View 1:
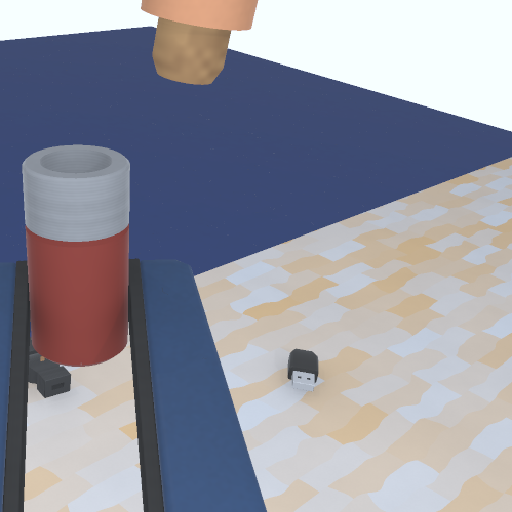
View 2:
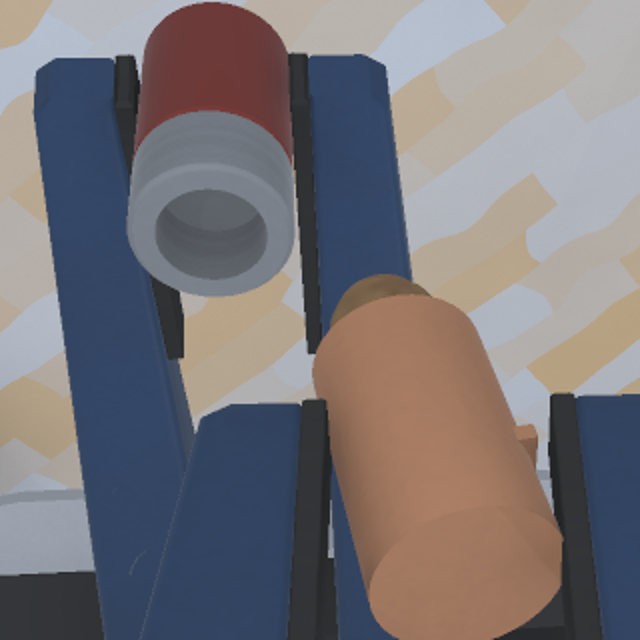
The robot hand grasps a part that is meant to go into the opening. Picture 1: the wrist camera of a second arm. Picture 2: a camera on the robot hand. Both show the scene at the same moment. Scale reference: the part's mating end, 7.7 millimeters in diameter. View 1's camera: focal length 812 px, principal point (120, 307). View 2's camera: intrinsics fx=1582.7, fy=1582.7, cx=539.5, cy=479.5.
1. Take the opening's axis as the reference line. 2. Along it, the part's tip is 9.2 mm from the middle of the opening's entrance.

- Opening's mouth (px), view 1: (76, 160)
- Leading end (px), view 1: (184, 77)
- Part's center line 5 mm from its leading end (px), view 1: (193, 29)
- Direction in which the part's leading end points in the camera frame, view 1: [-0.15, 0.87, 0.46]
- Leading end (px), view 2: (379, 308)
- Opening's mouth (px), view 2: (211, 235)
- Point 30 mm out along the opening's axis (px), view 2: (201, 534)
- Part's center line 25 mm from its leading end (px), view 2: (464, 563)
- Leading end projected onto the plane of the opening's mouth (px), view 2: (372, 230)
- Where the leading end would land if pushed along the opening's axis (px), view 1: (181, 159)
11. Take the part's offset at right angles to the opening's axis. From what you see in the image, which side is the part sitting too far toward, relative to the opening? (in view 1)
The right
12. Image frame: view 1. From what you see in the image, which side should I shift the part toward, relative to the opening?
The left
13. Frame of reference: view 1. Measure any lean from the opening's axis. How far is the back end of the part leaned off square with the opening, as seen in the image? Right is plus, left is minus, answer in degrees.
9°
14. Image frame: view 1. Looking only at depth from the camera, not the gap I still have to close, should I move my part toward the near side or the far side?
Toward the near side.
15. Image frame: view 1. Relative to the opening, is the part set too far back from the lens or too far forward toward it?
Too far back from the lens, 0.8 mm.
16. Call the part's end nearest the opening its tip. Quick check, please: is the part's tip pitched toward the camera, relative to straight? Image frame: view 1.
Yes
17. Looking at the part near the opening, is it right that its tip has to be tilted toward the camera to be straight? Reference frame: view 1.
No
